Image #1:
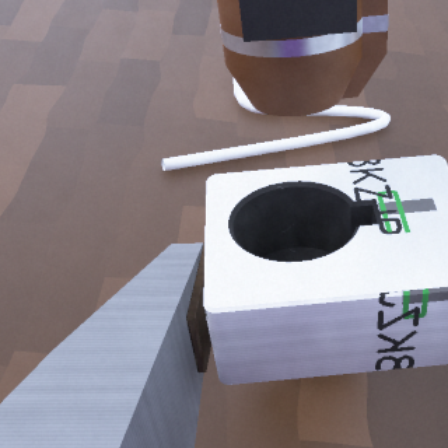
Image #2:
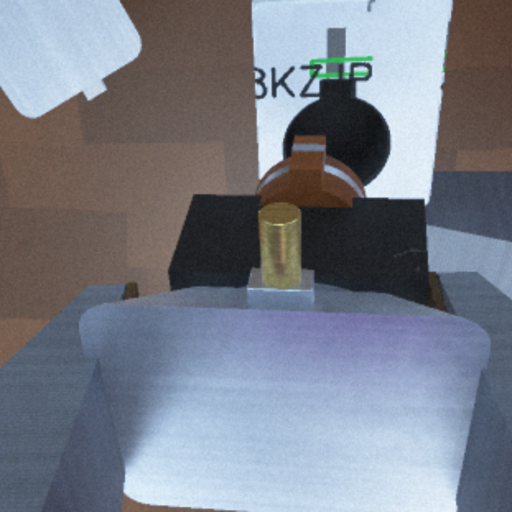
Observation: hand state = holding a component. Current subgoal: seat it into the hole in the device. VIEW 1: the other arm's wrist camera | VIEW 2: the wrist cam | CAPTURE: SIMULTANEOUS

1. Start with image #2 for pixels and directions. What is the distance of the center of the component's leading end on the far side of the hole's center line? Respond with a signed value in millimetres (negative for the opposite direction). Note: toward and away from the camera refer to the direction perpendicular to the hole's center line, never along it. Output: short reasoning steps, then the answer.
Image #2: tip at [312, 187], hole at [336, 147]
Image #1: tip at [296, 98], hole at [294, 218]
Let g be the gap along the axis, d the offset away from image #2's camera, and s the offset to the right in image #2
s ≈ -5.1 mm
In image #2 it looks 5.8 mm out along the axis: 0.46 g + 0.89 d + 0.03 s = 5.8
In image #1 it looks 17.0 mm out along the axis: 0.8 g - 0.09 d - 0.59 s = 17.0
Solving: g = 17.2 mm, d = -2.2 mm
So: -2.2
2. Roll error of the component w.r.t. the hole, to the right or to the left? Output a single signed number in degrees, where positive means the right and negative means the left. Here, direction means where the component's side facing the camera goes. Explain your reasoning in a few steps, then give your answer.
Across its tip, its midline runs from [275, 186] to [350, 188]
Matched to the hole, that would run from [275, 186] to [350, 188]
So it's rolled about 0°
So: 0
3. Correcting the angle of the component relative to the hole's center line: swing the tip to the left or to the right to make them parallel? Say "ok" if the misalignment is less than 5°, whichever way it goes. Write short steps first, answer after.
Tip at [312, 187]
50 mm back along its center line: [286, 386]
If it were straight, that would be at [331, 385]
The difference has a component of 45.1 px to the left
At about 7.79 px/mm, that's 45.1 / 7.79 = 5.8 mm
Its back end leans asin(5.8 / 50) = 7° that way, so its tip points to the right
So: Left
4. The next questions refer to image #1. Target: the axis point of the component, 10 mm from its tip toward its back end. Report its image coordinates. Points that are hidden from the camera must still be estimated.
[291, 25]
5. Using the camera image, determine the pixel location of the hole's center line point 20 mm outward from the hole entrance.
[286, 99]
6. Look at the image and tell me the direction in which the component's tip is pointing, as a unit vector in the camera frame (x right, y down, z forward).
[0.07, 0.78, 0.63]
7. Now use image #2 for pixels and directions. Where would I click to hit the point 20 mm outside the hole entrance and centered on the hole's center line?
[344, 202]
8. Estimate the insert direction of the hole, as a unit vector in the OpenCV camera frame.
[0.02, -0.68, 0.73]
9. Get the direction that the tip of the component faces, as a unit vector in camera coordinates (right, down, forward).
[0.13, -0.68, 0.72]
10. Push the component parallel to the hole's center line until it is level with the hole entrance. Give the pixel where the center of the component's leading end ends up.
[308, 140]
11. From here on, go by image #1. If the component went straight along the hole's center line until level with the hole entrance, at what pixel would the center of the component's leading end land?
[301, 198]
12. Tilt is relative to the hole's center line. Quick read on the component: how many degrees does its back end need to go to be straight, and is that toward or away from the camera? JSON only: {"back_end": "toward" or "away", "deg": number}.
{"back_end": "toward", "deg": 7}
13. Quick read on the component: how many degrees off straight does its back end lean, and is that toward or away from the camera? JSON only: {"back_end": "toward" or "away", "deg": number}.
{"back_end": "away", "deg": 7}
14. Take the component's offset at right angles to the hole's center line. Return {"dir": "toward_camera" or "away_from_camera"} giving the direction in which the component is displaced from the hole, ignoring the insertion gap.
{"dir": "away_from_camera"}
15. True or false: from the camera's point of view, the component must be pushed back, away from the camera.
False
